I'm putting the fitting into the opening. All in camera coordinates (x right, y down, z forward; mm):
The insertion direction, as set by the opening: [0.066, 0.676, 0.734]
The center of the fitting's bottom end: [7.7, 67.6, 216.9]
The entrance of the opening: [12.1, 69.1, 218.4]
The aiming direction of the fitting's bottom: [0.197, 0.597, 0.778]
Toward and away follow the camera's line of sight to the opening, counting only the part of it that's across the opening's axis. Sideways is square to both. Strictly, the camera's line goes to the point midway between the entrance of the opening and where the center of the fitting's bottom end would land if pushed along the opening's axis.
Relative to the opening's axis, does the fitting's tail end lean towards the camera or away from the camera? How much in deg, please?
towards, 5 deg

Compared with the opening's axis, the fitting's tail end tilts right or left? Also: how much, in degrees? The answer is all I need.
left, 8 deg

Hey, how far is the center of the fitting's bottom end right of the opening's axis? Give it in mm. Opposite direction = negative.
-4.2

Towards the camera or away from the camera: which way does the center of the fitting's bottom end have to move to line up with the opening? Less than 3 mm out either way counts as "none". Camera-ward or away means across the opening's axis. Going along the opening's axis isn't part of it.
none
